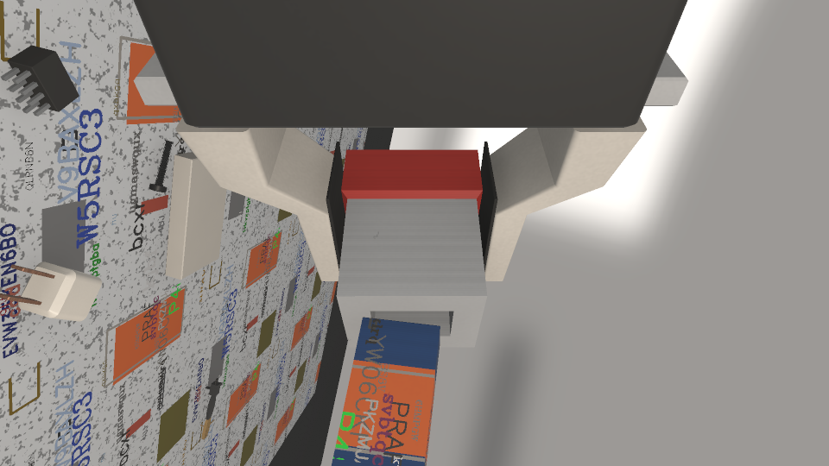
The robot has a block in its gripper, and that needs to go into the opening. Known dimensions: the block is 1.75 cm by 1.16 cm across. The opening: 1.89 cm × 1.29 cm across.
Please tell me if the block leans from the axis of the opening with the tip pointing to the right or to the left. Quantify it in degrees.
8° right
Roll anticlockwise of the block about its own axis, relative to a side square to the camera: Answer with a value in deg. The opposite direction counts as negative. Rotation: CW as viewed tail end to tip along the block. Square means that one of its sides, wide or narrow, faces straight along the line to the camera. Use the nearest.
7
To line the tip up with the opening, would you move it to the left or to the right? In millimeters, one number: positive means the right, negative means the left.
2.2
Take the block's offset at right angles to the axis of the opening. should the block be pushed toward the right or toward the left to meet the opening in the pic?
toward the right
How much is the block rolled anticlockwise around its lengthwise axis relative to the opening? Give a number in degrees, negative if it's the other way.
2
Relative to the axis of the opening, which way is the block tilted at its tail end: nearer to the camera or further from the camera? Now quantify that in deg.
5° further
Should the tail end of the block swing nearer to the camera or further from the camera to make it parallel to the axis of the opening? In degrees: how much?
5° nearer
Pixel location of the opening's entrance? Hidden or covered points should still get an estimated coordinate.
[412, 324]
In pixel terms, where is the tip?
[402, 330]
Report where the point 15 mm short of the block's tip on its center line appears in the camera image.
[392, 396]
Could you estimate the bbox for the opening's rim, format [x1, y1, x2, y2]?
[370, 311, 453, 336]
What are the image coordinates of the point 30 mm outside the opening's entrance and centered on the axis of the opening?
[411, 462]
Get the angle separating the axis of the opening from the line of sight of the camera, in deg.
63
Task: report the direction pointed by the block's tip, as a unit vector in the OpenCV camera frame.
[0.14, -0.83, 0.54]
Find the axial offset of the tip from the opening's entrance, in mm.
1.8
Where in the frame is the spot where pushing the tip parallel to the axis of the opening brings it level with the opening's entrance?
[402, 323]
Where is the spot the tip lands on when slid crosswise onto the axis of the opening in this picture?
[412, 331]
